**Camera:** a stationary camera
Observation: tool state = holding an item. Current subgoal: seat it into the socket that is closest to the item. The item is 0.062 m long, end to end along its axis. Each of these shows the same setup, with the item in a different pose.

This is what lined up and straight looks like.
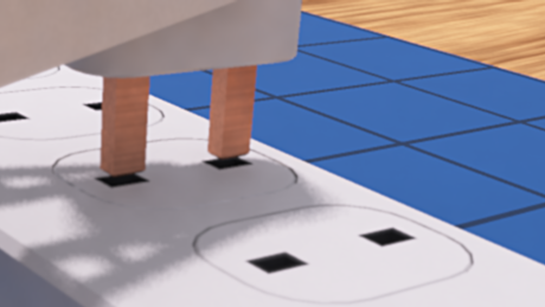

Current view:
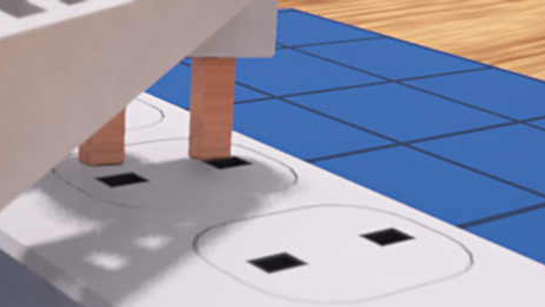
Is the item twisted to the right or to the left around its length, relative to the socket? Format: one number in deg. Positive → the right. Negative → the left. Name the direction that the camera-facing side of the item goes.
-0.2
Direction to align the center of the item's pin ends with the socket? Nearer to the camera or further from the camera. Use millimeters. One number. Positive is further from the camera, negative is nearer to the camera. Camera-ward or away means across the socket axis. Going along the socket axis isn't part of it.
2
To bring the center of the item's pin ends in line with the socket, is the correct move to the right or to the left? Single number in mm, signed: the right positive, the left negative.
3
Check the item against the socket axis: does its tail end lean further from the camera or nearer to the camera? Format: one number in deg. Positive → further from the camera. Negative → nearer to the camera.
9.8
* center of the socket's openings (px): (176, 170)
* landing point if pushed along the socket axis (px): (156, 173)
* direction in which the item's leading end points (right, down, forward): [-0.05, 0.96, 0.26]

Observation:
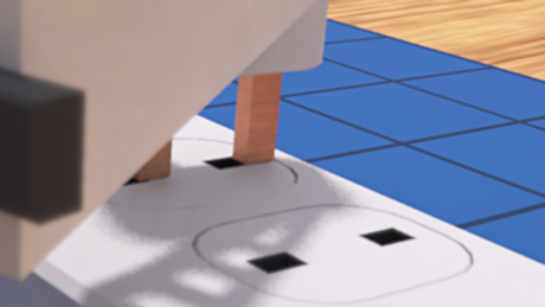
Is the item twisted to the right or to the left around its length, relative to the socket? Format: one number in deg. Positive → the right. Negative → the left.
-1.7
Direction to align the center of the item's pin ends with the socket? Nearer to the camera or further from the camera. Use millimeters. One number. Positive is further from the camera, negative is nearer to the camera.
-2
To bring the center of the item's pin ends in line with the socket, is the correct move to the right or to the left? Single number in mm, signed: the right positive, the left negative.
-4
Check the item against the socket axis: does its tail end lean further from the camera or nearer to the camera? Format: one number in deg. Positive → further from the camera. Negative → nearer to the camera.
0.0
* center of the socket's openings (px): (176, 170)
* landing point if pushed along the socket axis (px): (201, 169)
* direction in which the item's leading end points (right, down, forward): [-0.08, 0.90, 0.42]

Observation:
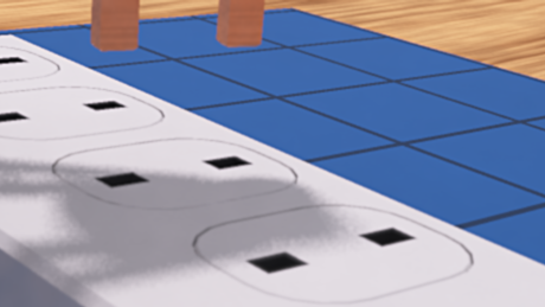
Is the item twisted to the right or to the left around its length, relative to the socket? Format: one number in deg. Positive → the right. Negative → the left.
-11.0
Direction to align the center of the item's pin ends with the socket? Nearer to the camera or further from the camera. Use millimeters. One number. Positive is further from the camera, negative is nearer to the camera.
2
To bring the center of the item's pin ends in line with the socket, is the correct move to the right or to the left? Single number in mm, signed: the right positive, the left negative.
1
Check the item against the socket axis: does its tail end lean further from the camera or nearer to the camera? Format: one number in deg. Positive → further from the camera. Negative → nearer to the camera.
0.0
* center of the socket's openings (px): (176, 170)
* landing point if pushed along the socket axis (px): (170, 173)
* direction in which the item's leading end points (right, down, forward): [-0.08, 0.90, 0.42]

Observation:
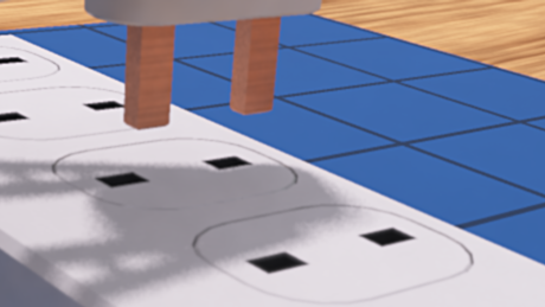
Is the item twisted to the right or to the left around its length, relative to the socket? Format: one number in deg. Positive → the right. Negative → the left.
1.0
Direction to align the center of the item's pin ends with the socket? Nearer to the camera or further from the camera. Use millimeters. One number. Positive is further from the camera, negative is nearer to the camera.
0
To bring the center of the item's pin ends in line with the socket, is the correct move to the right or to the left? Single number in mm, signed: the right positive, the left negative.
-3
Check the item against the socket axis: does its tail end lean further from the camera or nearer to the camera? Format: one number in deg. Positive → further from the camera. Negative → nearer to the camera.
0.0
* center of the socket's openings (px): (176, 170)
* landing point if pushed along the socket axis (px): (196, 172)
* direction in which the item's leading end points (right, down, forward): [-0.08, 0.90, 0.42]

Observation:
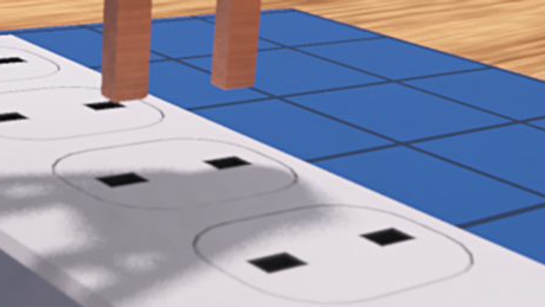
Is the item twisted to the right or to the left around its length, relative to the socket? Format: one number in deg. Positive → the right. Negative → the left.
0.0
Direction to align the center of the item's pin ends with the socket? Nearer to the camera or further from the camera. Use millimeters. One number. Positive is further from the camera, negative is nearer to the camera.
0
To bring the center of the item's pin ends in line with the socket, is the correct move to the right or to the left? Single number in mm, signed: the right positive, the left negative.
0
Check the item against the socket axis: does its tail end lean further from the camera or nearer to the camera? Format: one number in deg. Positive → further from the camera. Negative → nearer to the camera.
0.0
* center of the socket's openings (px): (176, 170)
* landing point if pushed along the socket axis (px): (175, 170)
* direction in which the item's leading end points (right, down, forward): [-0.08, 0.90, 0.42]

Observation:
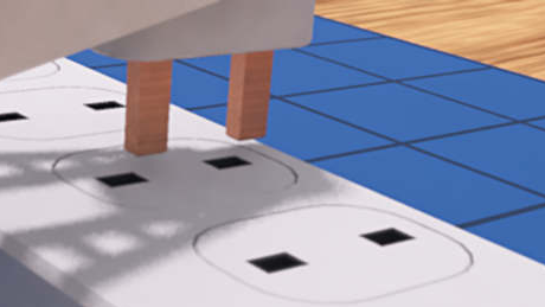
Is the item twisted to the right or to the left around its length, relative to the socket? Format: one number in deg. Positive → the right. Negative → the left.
0.0
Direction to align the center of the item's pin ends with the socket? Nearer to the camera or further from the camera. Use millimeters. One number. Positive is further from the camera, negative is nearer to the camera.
-10
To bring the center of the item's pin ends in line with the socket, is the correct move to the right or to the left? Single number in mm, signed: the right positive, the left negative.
-3
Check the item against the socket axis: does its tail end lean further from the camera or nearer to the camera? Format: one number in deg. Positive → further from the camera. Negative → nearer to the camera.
0.0
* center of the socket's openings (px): (176, 170)
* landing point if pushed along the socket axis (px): (196, 155)
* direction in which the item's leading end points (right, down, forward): [-0.08, 0.90, 0.42]

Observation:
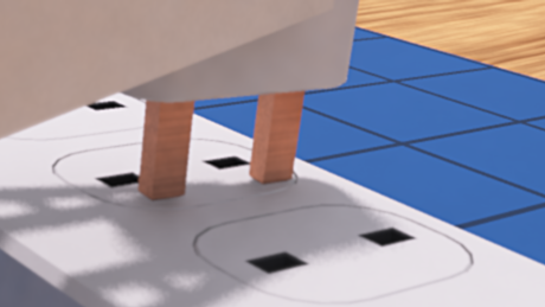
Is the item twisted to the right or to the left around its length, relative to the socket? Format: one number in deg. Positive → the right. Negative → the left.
-1.6
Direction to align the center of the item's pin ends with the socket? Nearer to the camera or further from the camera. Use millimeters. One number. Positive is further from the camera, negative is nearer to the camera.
8
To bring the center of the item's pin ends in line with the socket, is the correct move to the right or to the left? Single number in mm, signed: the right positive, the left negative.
-7
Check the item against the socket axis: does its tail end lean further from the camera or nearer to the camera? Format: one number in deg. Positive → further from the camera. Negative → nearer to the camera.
-1.3
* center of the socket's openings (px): (176, 170)
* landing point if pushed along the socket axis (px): (217, 189)
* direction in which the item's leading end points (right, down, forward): [-0.12, 0.89, 0.44]
